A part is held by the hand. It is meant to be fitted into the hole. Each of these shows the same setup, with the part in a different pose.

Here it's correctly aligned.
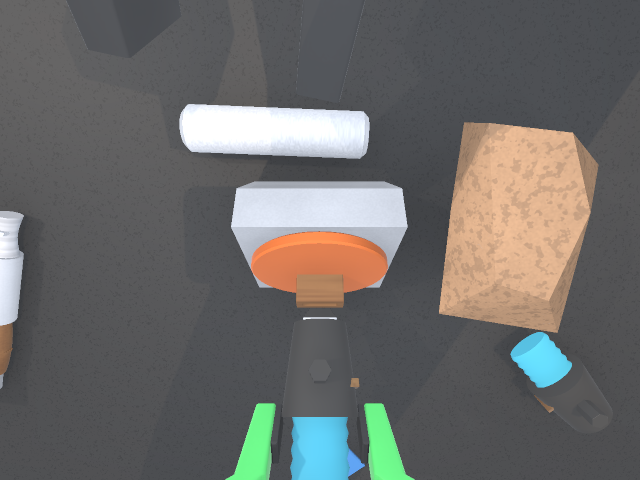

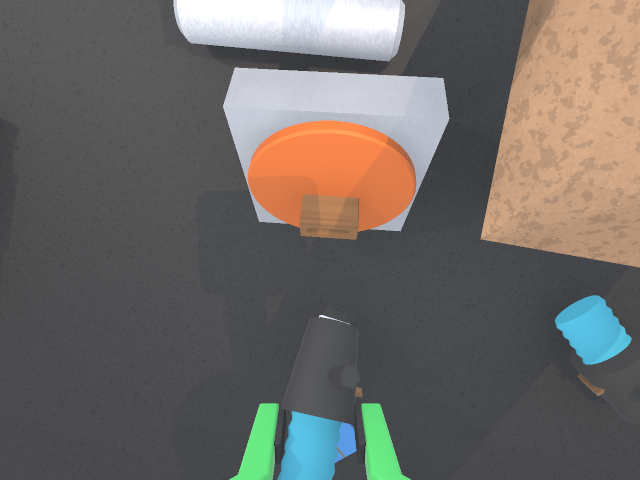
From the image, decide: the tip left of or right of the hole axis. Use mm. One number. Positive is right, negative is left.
+4
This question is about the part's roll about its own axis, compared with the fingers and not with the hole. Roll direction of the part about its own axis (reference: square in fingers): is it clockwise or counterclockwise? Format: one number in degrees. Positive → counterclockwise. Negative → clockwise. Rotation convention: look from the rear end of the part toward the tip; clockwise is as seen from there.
-26
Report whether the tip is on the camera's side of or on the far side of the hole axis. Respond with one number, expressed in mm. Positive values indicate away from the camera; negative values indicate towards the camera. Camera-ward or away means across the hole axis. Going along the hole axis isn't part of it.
+33
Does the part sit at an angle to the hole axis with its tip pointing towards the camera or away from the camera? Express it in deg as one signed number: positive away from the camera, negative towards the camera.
0
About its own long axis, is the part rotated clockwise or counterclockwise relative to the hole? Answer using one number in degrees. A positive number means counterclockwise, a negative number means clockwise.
-26

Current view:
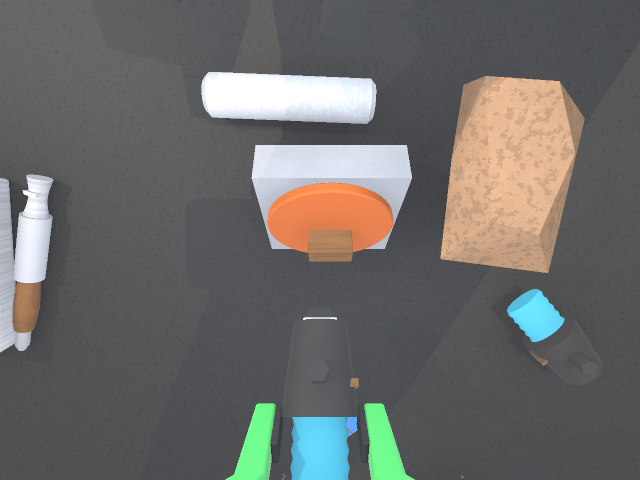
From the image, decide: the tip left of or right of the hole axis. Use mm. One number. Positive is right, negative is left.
-4
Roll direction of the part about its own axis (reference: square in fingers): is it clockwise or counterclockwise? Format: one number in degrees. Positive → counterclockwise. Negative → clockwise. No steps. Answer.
+2
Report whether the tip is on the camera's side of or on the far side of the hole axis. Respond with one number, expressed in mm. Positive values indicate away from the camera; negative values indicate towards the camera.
-1
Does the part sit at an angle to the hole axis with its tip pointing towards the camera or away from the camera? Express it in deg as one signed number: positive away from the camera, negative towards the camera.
0
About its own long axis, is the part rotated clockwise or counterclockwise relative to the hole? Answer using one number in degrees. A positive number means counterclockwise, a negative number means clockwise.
+2

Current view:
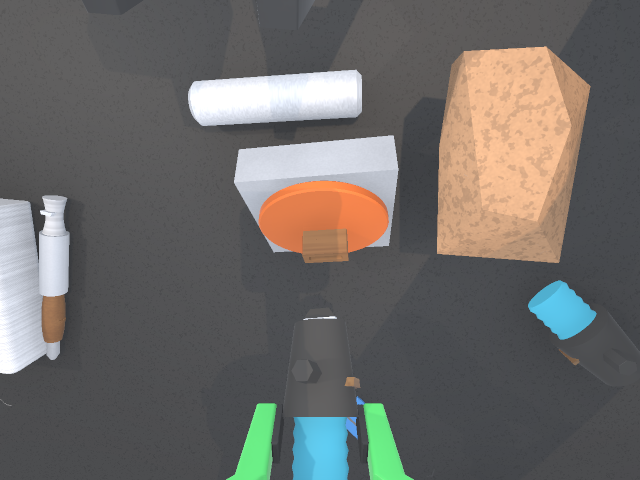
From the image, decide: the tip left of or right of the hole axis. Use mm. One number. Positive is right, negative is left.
-2
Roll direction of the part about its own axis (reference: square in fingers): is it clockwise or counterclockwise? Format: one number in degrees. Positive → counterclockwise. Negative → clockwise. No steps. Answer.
+18
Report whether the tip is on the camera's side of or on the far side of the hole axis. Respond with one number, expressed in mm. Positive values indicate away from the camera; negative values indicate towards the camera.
+3
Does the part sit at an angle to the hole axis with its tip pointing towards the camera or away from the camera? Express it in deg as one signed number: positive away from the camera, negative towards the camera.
0
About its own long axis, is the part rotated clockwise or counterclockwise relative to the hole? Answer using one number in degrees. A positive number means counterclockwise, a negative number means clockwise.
+10

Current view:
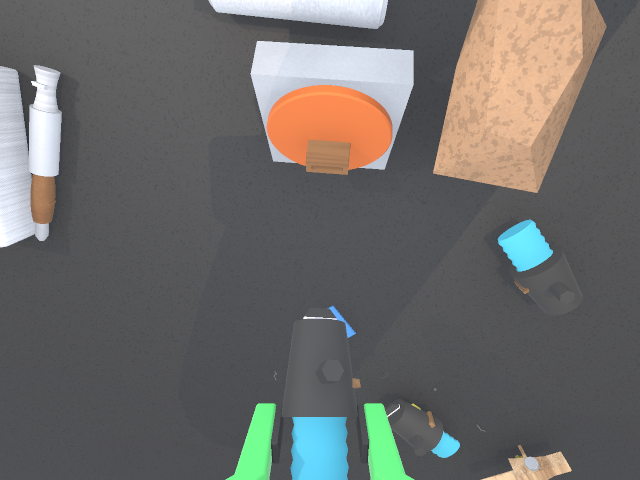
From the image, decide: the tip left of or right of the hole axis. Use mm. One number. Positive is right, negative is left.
+2
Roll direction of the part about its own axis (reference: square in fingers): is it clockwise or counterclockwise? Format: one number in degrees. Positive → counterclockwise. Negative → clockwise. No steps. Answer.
-13
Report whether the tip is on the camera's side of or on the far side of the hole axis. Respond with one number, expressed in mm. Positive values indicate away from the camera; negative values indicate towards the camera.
+5
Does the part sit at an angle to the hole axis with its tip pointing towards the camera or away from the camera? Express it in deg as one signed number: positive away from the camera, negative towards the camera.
+10
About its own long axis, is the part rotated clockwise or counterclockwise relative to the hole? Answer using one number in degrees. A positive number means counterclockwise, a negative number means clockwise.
-13

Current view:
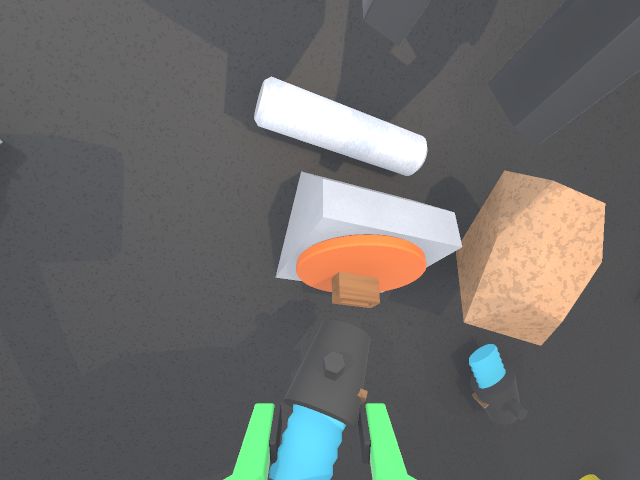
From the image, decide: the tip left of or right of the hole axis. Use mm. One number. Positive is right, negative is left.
-3
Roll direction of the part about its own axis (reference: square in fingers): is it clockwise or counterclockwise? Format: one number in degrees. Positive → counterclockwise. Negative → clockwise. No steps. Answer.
-2
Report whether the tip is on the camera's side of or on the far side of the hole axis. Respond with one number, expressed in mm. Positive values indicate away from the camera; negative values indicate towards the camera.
0
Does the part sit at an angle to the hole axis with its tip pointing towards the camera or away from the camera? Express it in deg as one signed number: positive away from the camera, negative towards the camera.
+12
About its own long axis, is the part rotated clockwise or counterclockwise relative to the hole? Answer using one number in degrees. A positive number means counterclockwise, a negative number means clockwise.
+22

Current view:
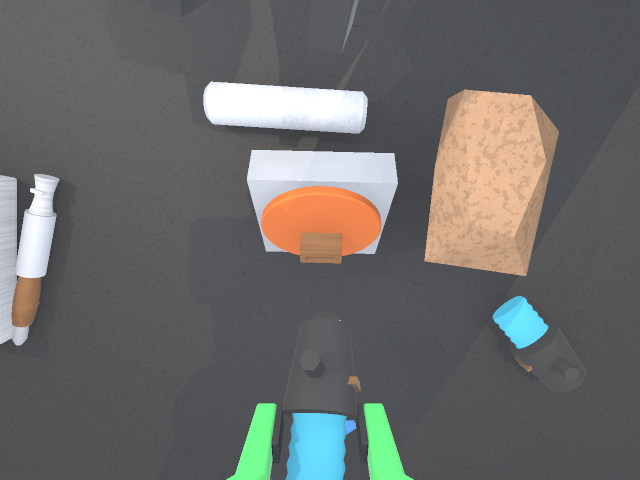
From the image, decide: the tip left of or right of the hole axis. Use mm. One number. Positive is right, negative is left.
+3
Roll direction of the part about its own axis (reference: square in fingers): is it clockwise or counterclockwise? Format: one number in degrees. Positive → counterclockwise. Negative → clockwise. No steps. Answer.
+13
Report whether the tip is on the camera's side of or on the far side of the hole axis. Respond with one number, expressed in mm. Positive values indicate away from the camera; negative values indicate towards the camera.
0
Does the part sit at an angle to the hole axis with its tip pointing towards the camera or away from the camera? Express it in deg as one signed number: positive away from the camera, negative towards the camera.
+6
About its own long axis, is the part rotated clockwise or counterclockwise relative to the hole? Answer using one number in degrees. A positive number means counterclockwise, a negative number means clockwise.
+14

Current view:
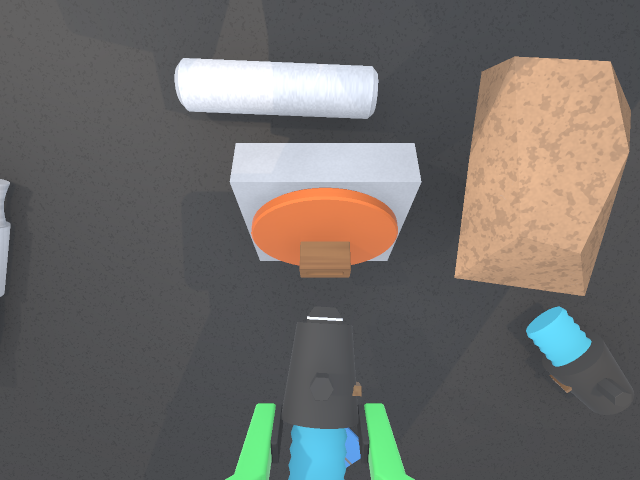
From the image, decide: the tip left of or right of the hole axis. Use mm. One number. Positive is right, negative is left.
0
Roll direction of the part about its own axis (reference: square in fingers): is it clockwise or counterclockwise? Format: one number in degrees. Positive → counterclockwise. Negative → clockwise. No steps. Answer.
0
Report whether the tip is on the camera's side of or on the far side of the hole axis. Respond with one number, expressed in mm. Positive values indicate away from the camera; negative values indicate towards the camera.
+5
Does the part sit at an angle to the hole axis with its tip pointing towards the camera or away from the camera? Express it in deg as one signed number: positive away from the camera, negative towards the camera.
-14
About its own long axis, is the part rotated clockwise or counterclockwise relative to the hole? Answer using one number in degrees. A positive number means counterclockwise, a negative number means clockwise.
0
